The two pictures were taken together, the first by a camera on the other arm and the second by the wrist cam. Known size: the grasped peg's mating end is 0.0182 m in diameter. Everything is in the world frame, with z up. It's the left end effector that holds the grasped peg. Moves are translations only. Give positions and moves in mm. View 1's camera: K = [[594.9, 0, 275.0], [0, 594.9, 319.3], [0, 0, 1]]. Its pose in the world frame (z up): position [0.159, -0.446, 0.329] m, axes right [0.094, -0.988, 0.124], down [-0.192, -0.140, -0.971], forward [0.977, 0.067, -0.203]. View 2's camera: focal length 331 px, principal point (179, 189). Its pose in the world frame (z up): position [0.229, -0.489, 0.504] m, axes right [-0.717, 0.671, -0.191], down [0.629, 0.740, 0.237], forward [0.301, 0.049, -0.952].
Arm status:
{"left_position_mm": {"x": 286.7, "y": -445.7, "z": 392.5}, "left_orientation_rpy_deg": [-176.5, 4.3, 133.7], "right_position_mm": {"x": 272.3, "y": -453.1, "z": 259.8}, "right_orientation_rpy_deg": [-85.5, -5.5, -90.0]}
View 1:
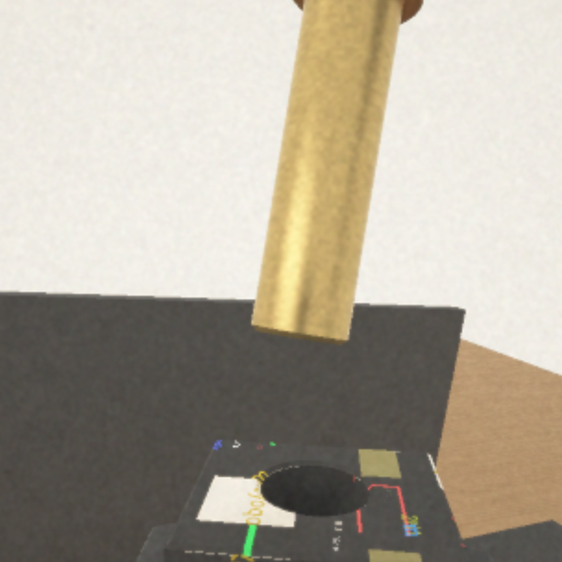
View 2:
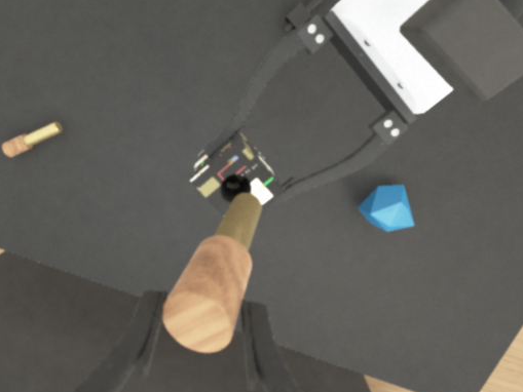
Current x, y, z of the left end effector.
{"x": 286.7, "y": -445.7, "z": 392.5}

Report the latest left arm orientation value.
[-176.5, 4.3, 133.7]

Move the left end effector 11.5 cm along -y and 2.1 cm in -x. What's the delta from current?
{"x": -21.0, "y": -115.0, "z": 0.0}
